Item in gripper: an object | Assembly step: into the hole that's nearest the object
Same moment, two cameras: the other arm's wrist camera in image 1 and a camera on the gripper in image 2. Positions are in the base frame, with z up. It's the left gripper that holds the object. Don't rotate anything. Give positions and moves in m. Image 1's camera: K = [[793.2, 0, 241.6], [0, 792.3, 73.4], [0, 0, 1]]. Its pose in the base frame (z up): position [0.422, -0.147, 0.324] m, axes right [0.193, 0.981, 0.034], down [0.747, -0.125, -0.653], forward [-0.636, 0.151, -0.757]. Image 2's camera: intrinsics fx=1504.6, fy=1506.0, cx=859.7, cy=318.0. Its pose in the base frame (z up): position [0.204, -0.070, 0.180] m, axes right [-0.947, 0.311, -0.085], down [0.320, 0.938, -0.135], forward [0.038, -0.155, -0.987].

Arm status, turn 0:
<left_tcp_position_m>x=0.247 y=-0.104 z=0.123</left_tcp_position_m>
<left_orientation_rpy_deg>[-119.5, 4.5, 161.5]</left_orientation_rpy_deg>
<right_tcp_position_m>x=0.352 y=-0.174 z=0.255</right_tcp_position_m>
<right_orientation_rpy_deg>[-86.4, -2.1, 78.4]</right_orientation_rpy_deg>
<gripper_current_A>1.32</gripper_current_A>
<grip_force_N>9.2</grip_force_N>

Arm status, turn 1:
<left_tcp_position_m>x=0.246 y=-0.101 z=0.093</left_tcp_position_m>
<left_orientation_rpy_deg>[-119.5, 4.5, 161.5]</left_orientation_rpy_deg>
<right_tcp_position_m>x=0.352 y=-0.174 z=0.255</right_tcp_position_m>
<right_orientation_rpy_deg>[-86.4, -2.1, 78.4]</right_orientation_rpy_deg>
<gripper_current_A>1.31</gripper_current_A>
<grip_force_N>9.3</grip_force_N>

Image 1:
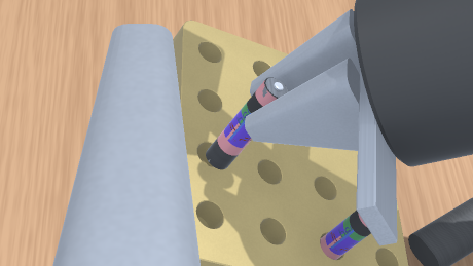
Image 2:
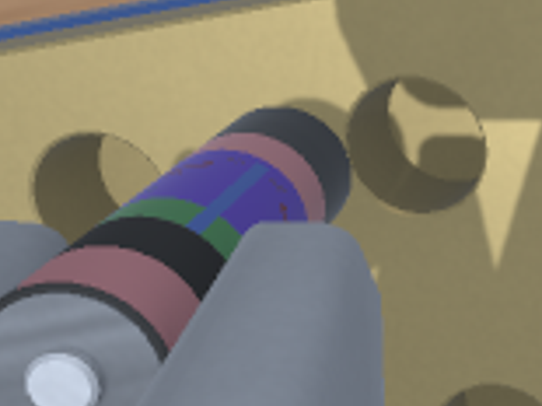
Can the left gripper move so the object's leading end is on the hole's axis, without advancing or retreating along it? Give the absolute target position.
x=0.238 y=-0.099 z=0.092
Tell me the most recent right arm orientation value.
[-86.4, -2.1, 78.4]
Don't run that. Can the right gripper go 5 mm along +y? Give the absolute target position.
x=0.352 y=-0.169 z=0.255
